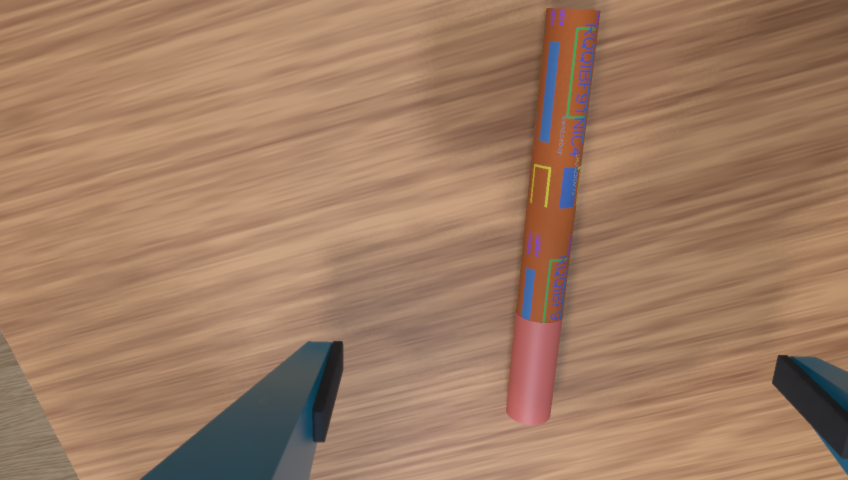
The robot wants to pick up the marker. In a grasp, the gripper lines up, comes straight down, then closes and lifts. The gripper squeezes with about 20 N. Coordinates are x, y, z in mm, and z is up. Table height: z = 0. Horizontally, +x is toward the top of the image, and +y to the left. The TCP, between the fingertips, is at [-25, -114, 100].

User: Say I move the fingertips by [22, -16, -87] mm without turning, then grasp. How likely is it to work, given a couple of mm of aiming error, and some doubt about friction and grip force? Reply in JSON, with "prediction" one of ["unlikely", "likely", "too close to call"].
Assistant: {"prediction": "too close to call"}

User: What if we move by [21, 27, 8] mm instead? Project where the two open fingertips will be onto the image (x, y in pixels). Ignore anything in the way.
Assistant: [185, 270] and [666, 284]

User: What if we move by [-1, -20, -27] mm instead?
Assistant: [439, 307] and [801, 318]

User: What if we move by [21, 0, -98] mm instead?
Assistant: [378, 158] and [640, 165]

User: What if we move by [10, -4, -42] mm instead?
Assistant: [378, 243] and [715, 253]

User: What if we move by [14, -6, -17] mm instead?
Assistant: [378, 261] and [773, 273]

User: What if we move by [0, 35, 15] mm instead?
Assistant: [138, 393] and [617, 408]

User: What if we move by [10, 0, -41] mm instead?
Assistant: [362, 242] and [701, 252]
